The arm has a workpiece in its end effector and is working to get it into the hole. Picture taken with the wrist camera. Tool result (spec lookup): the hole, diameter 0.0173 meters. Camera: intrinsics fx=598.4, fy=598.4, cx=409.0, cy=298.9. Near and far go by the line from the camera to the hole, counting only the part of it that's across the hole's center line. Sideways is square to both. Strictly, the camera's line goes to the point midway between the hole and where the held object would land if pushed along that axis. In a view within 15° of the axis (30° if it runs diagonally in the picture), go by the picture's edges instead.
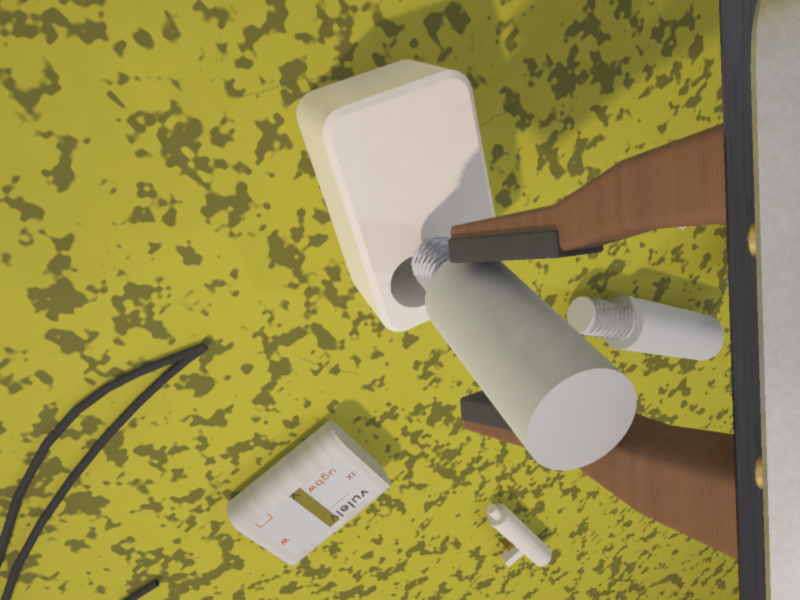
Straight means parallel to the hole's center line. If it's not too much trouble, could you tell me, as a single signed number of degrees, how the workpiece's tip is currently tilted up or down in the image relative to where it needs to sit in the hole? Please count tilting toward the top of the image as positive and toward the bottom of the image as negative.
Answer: +3°

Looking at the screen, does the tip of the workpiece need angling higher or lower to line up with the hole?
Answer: Lower

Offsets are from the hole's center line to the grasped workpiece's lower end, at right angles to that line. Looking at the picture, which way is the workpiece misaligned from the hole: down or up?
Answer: Up

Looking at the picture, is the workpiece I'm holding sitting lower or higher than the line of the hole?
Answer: higher

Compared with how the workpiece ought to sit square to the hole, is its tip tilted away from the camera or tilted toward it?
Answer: Away from the camera

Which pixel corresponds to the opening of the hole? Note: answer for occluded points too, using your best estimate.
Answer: (417, 281)

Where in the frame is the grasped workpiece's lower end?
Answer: (437, 259)

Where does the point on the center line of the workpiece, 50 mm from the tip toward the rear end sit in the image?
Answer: (515, 346)

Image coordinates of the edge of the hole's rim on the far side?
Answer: (434, 297)

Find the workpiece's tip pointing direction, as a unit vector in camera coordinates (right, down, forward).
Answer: [-0.29, -0.43, 0.86]

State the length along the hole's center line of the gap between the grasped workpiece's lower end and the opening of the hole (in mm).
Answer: 8.1 mm

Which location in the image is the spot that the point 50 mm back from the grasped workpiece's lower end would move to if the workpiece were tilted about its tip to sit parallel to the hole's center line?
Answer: (532, 345)

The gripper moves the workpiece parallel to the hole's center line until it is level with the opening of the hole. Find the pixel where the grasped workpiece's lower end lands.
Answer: (425, 249)
